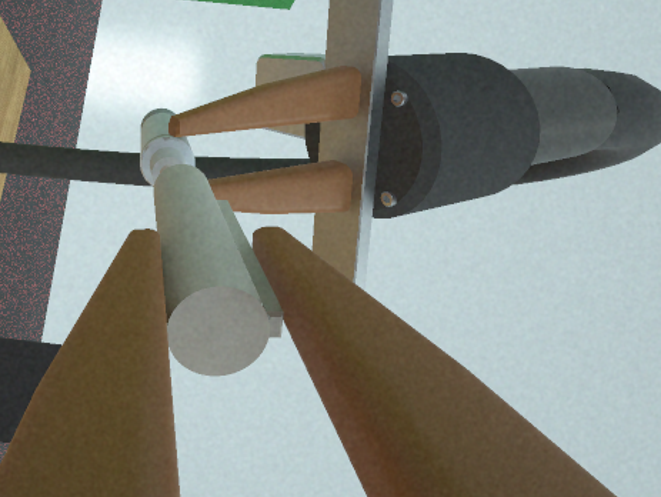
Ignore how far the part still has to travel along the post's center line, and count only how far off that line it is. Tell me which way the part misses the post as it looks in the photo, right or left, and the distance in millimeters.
Right, 2.2 millimeters
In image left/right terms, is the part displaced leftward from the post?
No
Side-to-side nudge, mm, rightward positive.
-2.2 mm
